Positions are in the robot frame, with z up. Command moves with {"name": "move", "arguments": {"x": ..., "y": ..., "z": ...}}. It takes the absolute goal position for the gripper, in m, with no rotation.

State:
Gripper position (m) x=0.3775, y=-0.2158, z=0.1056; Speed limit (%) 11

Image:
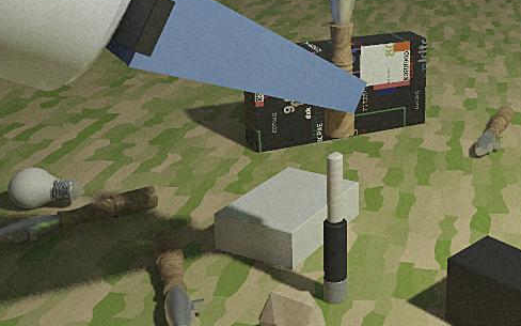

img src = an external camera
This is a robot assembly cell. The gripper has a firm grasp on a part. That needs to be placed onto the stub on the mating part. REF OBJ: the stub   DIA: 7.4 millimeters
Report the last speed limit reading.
11%
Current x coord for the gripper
0.3775
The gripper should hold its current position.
{"name": "move", "arguments": {"x": 0.3775, "y": -0.2158, "z": 0.1056}}
